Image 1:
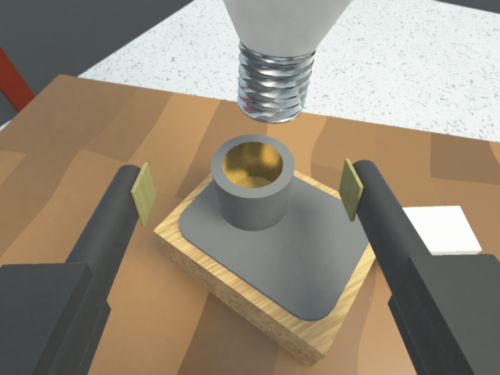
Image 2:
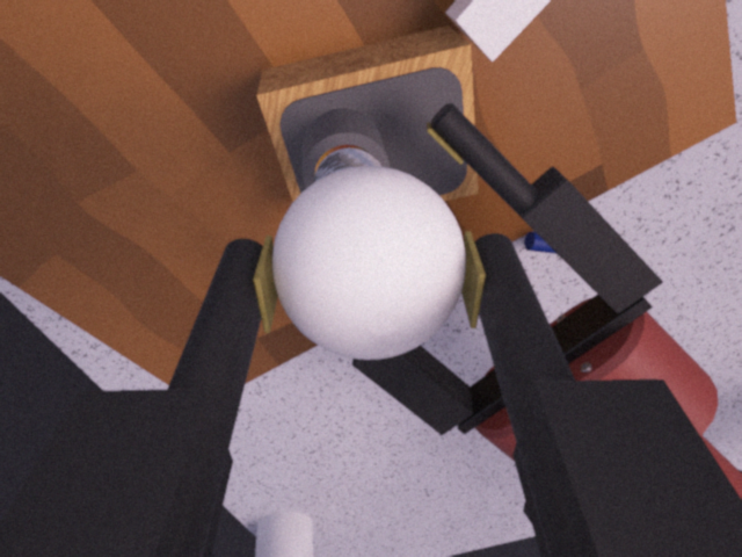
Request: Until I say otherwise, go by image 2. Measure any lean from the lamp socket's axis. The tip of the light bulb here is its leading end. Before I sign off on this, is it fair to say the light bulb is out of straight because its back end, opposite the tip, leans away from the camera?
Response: No
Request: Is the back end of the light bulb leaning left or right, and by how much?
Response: Right, 2°
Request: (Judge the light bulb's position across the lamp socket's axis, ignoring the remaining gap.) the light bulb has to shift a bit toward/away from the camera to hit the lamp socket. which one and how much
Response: away, 10.5 mm
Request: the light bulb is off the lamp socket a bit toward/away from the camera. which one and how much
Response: toward, 10.5 mm
